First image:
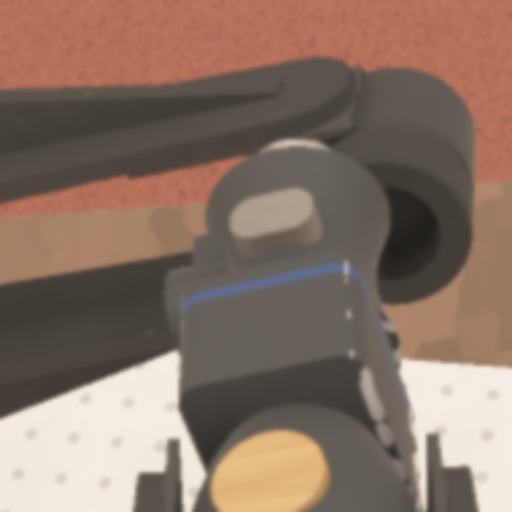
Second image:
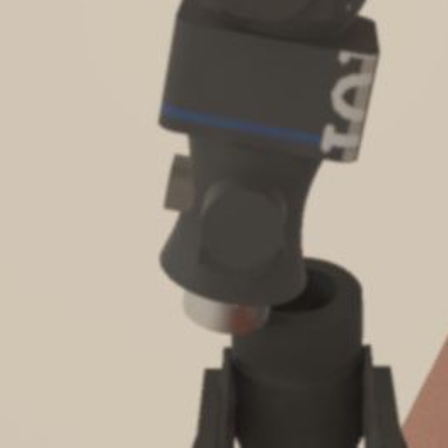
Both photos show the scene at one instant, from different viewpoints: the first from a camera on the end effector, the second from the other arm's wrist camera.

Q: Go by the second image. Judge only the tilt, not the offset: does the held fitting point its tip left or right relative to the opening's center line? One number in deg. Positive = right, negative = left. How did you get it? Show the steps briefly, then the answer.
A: Tip at (224, 312)
30 mm back along its center line: (265, 94)
If it were straight, that would be at (215, 96)
The difference has a component of 50.2 px right
At about 8.26 px/mm, that's 50.2 / 8.26 = 6.1 mm
Its rear end leans asin(6.1 / 30) = 12° that way, so its tip points left
So: -12
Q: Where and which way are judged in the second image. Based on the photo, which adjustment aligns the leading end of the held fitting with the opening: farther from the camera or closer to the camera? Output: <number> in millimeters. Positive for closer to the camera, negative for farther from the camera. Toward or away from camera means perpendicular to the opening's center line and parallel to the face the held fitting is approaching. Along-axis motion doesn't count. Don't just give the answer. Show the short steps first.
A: The second image: tip at (224, 312), opening at (295, 289)
The first image: tip at (296, 179), opening at (387, 234)
Let g be the gap along the axis, d the offset away from the second image's camera, and s the offset to the right in the second image
s ≈ -9.4 mm
In the second image it looks -2.7 mm out along the axis: 0.85 g + 0.53 d + 0.02 s = -2.7
In the first image it looks -10.1 mm across the axis (right is positive): 0.91 d + 0.41 s = -10.1
Solving: g = 1.3 mm, d = -6.9 mm
So: -6.9
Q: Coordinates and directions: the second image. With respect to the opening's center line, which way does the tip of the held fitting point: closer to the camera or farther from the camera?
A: closer
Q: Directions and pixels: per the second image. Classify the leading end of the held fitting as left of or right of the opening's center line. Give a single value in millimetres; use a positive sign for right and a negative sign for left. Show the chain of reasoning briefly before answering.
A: Tip at (224, 312), opening at (295, 289)
Gap along the axis ≈ 1.2 mm
Pushed straight in, it lands at (224, 320)
Its miss has a component of 72.1 px left
Scale that way ≈ 7.64 px/mm
Offset = 72.1 / 7.64 = 9.4 mm
So: -9.4
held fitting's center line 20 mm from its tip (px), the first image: (299, 311)
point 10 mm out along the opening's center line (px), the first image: (381, 284)
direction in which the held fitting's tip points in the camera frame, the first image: [0.01, -0.51, 0.86]
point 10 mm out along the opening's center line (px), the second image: (294, 222)
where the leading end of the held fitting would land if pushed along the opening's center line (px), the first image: (297, 173)
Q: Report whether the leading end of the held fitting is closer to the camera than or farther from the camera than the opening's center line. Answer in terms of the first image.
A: closer
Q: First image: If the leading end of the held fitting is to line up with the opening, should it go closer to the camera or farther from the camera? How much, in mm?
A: 5.4 mm farther
